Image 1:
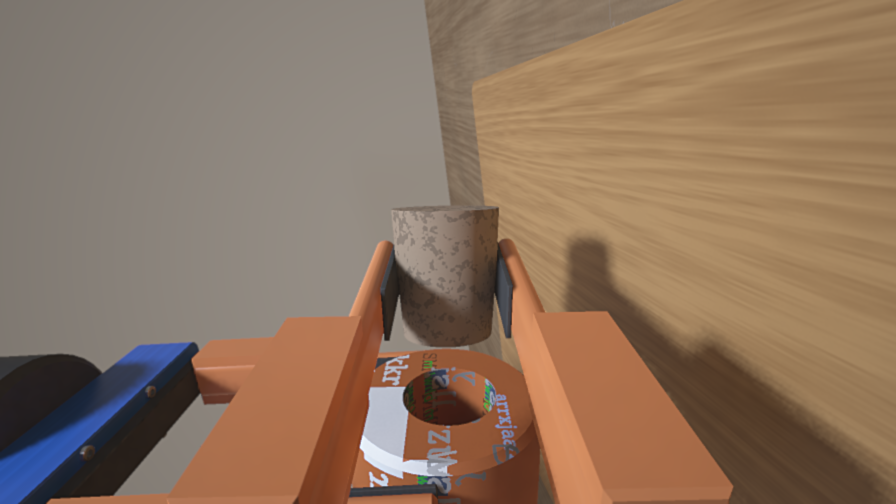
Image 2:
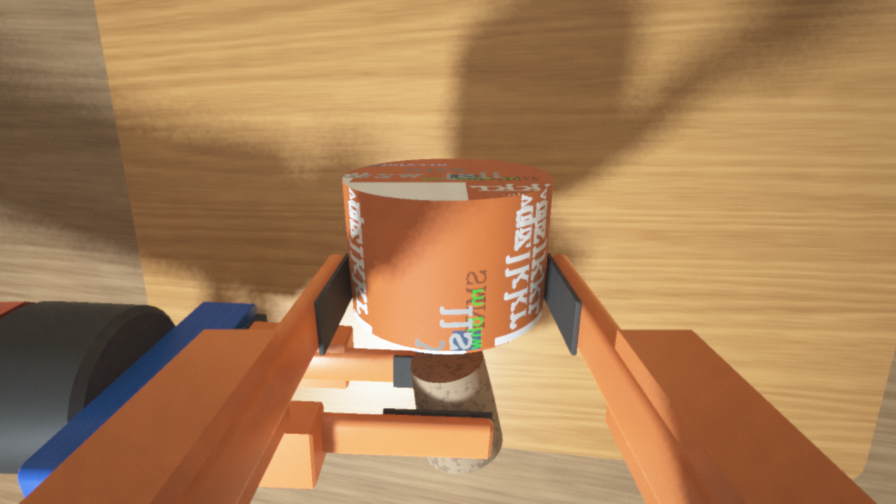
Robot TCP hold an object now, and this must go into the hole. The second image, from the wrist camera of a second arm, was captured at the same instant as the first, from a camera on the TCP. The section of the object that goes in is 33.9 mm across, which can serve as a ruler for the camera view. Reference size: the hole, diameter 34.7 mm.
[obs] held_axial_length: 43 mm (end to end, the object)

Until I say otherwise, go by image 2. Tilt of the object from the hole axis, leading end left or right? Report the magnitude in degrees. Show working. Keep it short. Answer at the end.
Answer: Leading end at (446, 359)
20 mm back along its center line: (454, 398)
If it were straight, that would be at (446, 399)
The difference has a component of 7.5 px right
At about 2.34 px/mm, that's 7.5 / 2.34 = 3.2 mm
Its tail end leans asin(3.2 / 20) = 9° that way, so its leading end points left
So: 9° left
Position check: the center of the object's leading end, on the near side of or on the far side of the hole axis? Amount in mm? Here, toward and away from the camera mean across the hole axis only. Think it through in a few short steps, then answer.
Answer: Image 2: leading end at (446, 359), hole at (449, 302)
Image 1: leading end at (447, 331), hole at (449, 394)
Let g be the gap along the axis, d the offset away from image 2's camera, and s the offset to the right in image 2
s ≈ -0.9 mm
In image 2 it looks 23.3 mm out along the axis: 0.89 g - 0.46 d = 23.3
In image 1 it looks -0.1 mm across the axis (right is positive): 1.0 d = -0.1
Solving: g = 26.1 mm, d = -0.1 mm
So: 0.1 mm to the near side
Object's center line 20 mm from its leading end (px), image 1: (446, 275)
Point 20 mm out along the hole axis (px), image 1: (448, 346)
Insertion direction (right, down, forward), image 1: [0.02, 0.95, 0.31]
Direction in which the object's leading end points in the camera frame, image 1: [0.02, 0.99, 0.15]
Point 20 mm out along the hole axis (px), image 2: (449, 346)
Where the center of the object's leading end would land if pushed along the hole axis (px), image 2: (446, 302)
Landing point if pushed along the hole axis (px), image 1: (448, 395)
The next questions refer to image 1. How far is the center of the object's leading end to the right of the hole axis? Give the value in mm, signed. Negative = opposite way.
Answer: -0.1
